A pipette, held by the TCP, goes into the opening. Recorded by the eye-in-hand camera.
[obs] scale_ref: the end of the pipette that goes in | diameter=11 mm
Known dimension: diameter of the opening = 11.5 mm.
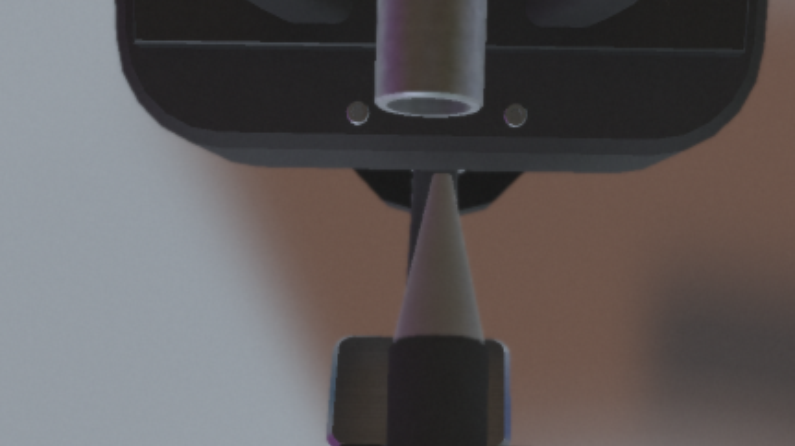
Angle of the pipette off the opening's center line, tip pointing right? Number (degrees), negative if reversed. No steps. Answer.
-1
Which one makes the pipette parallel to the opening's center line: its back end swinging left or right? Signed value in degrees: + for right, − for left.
-1
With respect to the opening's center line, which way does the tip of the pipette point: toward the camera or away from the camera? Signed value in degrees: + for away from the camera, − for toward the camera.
11
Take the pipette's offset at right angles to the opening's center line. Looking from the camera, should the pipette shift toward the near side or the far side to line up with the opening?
Far side
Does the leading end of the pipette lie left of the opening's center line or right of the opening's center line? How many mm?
2 mm right
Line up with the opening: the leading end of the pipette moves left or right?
Left
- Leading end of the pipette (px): (442, 175)
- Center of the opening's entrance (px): (428, 106)
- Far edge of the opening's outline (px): (428, 115)
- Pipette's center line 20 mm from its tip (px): (438, 340)
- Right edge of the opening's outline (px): (471, 108)
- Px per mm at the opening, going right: 7.4
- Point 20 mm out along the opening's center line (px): (423, 258)
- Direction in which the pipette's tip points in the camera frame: [0.02, -1.00, 0.04]
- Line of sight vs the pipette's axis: 72 degrees
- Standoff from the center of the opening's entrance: 11 mm
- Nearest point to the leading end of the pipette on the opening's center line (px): (426, 192)
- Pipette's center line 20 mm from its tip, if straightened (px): (436, 343)
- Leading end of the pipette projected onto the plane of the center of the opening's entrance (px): (445, 78)
